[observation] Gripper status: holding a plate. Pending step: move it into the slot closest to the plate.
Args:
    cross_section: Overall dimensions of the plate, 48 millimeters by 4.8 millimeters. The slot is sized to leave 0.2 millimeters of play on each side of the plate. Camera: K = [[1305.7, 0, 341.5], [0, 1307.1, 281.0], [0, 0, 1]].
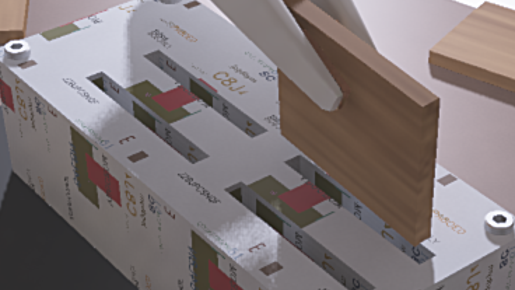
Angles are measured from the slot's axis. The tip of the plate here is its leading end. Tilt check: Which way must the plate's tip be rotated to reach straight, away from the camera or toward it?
The tip must be rotated 8° toward the camera.
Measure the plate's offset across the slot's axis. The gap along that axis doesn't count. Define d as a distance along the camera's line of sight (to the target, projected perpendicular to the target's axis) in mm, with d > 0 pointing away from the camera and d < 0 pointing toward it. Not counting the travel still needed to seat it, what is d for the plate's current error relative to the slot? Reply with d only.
4.1
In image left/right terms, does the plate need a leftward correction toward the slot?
No
